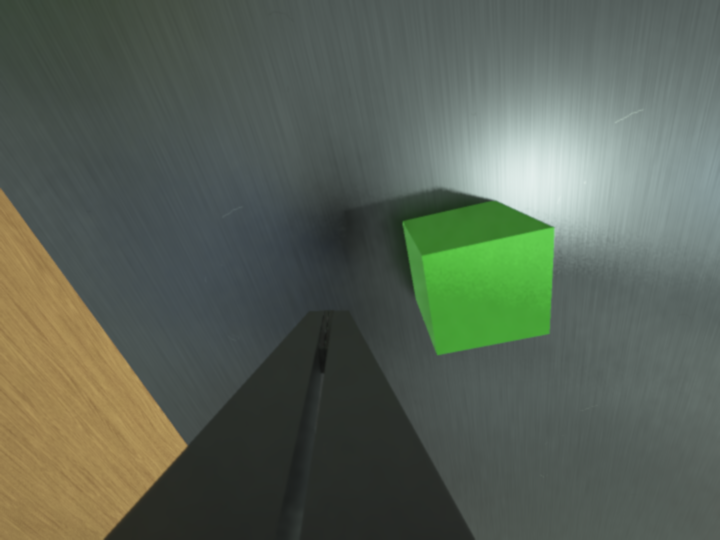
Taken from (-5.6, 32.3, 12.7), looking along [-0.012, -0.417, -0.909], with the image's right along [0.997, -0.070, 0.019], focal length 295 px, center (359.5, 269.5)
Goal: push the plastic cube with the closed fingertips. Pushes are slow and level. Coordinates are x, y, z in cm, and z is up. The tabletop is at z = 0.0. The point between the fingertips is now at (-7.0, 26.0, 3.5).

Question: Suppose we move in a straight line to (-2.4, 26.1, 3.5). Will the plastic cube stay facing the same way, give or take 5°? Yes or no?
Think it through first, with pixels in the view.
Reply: The push goes from (330, 321) to (455, 310).
In the view, it goes mostly right.
The center of mass is at (468, 272). Projected to the push's height, it's at (483, 289).
The push's line passes below the center of mass.
Pushing right, below the center of mass, turns it counterclockwise.
Answer: No
